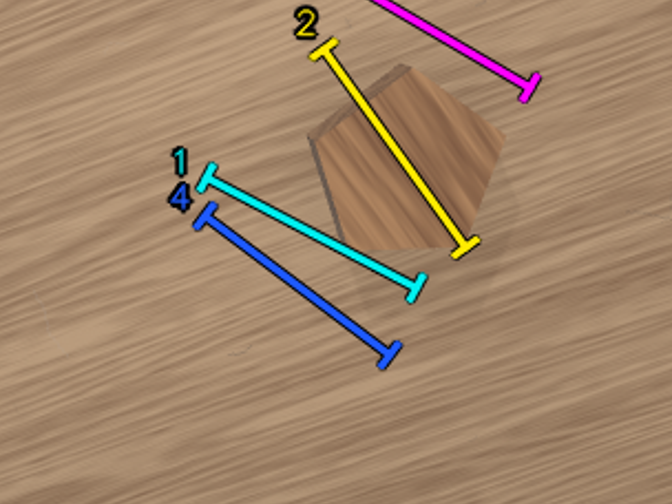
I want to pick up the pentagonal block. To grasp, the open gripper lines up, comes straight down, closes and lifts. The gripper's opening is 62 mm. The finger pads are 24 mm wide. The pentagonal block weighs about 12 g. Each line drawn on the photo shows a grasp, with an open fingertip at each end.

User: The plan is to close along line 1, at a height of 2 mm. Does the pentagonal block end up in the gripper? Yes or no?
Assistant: No
